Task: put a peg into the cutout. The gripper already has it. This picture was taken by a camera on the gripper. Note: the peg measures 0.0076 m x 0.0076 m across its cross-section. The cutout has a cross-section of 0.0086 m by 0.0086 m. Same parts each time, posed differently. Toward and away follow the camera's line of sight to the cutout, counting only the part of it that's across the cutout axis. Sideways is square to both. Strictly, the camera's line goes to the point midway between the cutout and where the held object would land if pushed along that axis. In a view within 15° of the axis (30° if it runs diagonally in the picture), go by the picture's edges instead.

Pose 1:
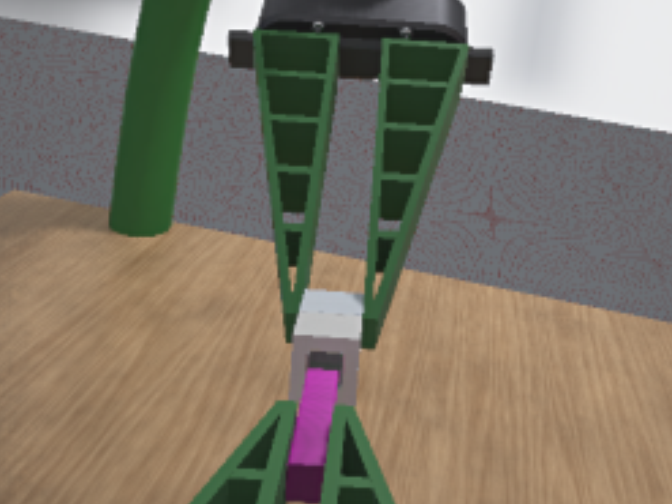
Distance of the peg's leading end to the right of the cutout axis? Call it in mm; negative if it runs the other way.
0.0
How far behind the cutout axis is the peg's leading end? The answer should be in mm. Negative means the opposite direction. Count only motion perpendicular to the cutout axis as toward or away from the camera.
0.0
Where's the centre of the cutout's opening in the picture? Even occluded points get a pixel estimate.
[324, 370]
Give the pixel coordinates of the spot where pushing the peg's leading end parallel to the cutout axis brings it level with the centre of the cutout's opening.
[324, 370]

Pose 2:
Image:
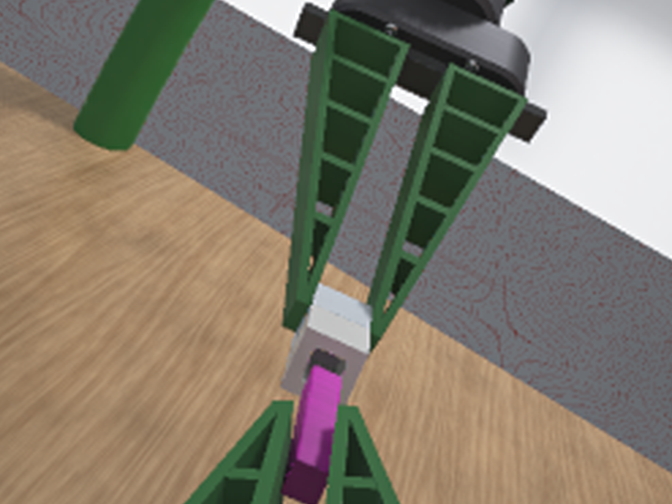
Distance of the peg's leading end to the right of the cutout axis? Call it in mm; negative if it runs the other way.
0.0
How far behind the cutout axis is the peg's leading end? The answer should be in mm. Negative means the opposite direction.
0.0
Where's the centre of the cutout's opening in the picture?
[324, 370]
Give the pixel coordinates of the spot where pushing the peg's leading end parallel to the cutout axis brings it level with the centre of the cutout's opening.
[324, 370]

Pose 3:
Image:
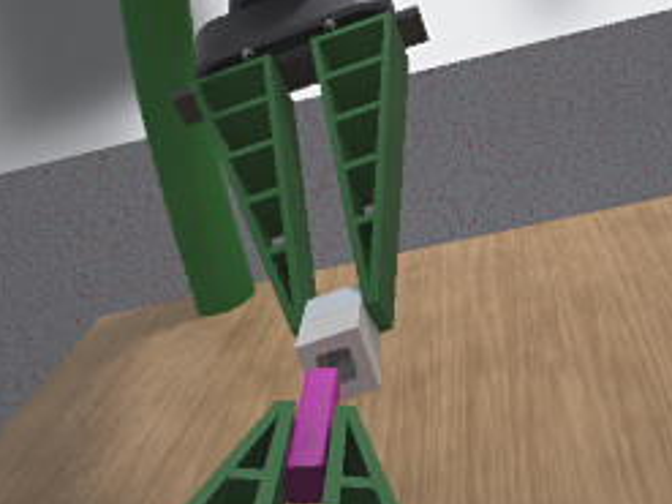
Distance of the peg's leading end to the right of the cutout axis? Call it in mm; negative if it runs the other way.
-2.8
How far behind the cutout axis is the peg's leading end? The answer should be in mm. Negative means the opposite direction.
-0.7
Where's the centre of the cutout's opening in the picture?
[337, 368]
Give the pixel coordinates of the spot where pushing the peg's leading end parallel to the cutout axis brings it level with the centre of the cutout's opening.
[326, 364]

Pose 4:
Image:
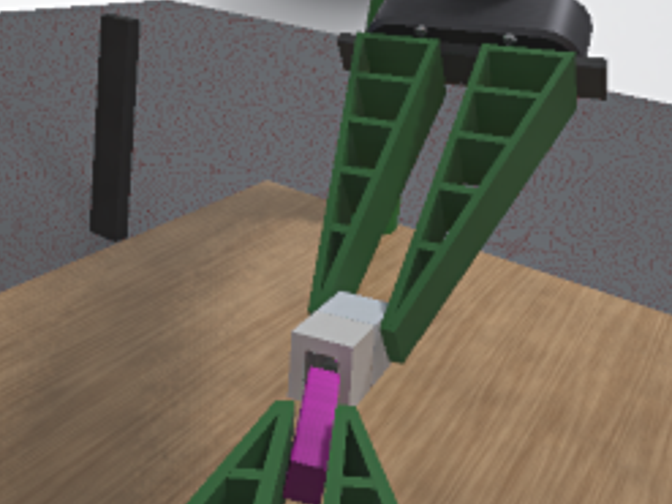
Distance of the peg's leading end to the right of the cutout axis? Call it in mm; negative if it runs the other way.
+2.3
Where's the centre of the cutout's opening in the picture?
[319, 372]
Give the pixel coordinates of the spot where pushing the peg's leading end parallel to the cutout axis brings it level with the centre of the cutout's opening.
[329, 377]

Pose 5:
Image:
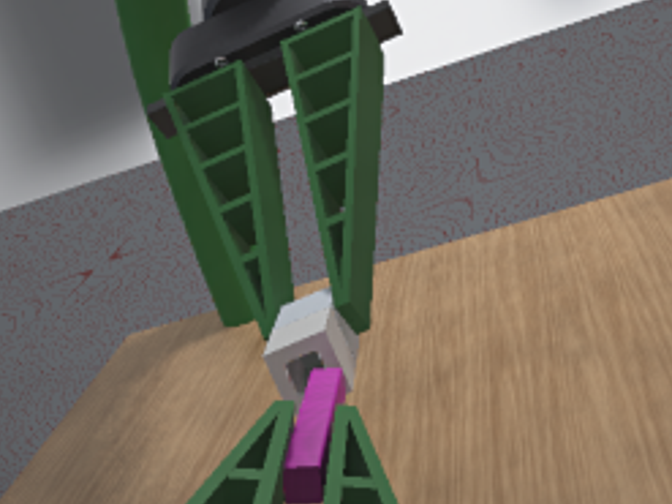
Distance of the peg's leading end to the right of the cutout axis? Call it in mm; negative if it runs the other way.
+5.5
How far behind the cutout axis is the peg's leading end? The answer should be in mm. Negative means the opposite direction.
-1.7
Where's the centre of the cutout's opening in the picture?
[307, 373]
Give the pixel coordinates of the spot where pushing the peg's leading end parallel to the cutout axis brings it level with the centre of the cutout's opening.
[330, 372]

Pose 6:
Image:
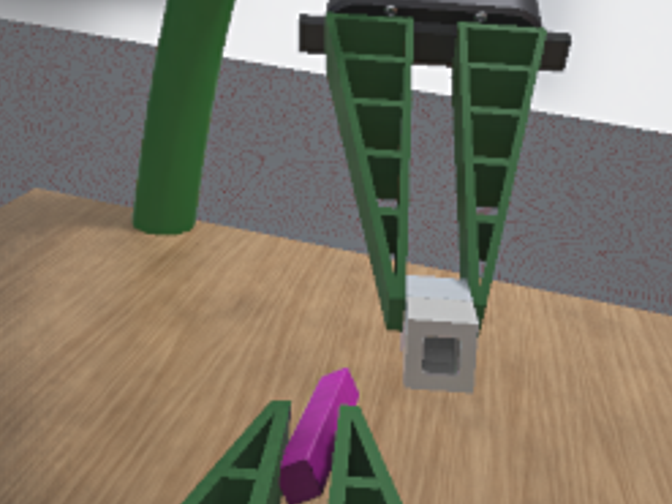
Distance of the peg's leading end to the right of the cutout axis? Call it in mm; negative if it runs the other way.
-23.9
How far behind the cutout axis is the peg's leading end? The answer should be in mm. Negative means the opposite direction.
+6.7
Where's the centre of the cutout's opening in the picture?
[441, 356]
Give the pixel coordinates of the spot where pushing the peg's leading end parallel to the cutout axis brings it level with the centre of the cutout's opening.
[340, 384]
